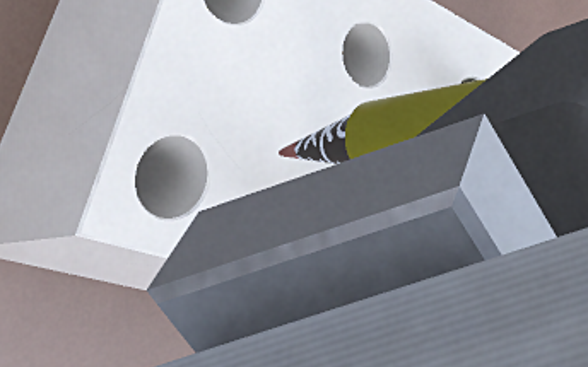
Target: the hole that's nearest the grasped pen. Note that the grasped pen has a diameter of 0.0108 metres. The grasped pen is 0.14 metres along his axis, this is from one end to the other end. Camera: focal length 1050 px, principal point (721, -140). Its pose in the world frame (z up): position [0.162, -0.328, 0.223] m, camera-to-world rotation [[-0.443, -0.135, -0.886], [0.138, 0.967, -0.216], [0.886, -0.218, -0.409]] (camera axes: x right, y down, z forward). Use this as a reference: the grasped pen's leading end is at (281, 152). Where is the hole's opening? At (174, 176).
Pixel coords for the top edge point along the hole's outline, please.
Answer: (173, 135)

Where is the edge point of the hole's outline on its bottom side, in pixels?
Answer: (175, 217)

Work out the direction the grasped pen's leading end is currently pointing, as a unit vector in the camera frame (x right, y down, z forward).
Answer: [-0.88, 0.23, 0.40]

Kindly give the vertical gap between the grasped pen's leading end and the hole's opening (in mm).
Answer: 32.9 mm

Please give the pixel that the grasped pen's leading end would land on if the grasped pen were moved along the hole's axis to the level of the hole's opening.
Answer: (144, 172)

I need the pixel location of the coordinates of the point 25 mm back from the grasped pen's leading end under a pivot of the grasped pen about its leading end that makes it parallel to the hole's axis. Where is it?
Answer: (401, 135)

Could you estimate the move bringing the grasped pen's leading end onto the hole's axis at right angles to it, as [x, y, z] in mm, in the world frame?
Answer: [-5.6, 1.3, 0.0]

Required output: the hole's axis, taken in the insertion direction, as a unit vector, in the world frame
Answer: [0.00, 0.00, -1.00]

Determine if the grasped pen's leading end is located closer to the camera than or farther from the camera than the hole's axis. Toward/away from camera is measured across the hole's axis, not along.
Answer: Closer

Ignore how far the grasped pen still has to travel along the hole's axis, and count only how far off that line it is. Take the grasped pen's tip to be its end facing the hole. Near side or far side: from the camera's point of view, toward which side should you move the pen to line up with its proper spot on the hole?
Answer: Far side

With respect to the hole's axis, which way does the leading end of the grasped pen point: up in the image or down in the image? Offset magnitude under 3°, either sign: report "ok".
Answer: ok

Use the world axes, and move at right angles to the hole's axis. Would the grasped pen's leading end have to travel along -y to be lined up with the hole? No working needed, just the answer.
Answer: No
